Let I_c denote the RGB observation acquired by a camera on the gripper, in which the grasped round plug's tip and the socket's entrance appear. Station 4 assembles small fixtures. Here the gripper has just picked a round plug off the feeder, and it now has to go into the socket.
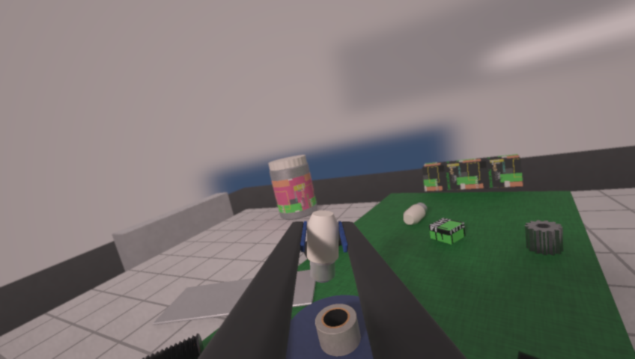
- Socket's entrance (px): (335, 317)
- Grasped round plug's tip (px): (322, 277)
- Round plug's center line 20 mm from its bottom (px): (322, 246)
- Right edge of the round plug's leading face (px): (331, 277)
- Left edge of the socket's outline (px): (323, 320)
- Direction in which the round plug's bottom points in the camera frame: [0.00, 0.99, 0.17]
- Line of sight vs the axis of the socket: 52.1 degrees
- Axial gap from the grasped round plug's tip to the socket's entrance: 26.5 mm
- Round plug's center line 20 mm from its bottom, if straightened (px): (315, 247)
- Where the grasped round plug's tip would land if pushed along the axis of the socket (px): (331, 316)

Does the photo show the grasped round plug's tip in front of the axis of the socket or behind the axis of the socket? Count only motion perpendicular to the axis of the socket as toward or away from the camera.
Behind

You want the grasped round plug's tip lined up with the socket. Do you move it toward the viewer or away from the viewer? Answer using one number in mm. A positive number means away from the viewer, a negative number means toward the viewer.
-1.9

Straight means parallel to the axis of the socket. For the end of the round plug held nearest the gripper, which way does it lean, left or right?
right

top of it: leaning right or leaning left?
right
